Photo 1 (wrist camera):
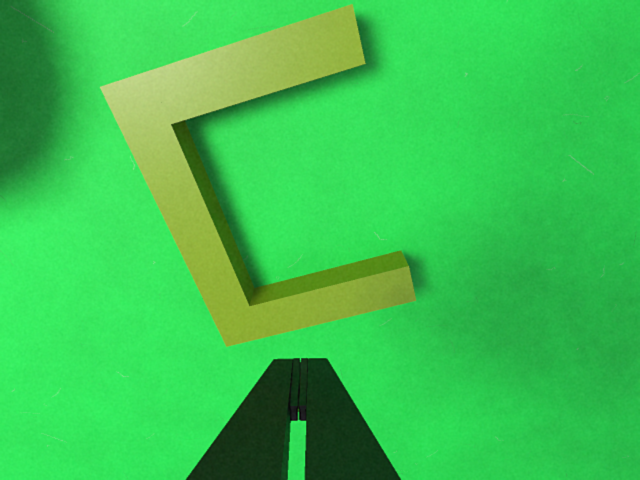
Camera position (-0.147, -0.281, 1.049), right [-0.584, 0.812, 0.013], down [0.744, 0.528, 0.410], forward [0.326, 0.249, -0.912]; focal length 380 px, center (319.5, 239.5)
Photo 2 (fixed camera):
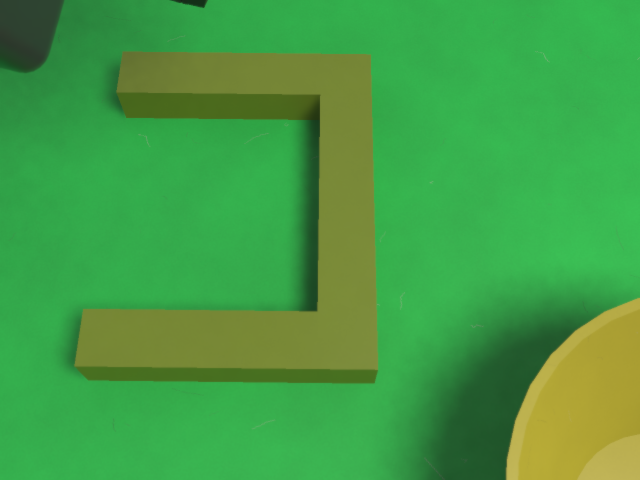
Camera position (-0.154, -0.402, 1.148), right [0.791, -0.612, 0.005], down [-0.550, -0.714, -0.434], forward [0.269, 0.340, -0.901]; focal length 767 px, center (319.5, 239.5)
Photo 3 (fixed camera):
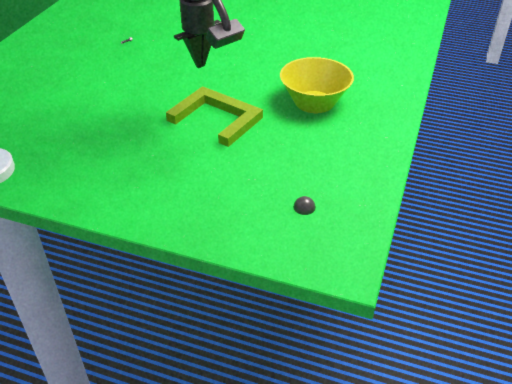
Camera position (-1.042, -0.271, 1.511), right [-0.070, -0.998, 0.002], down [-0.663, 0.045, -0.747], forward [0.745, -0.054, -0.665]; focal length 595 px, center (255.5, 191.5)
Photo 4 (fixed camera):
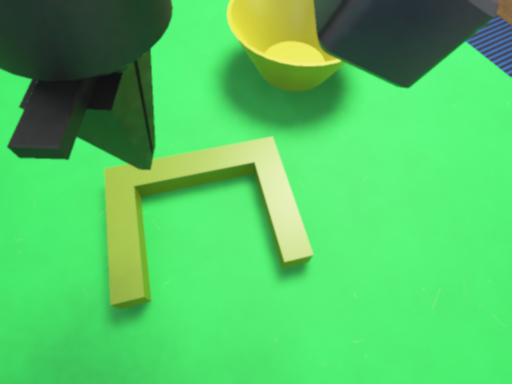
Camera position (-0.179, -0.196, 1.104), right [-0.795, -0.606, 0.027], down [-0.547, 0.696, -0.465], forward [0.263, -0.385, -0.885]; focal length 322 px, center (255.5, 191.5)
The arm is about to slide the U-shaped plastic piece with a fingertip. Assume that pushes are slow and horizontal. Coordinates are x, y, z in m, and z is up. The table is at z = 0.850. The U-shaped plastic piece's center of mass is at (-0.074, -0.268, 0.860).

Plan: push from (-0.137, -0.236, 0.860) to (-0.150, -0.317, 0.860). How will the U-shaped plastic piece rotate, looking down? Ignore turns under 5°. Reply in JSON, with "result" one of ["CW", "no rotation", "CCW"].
{"result": "CCW"}
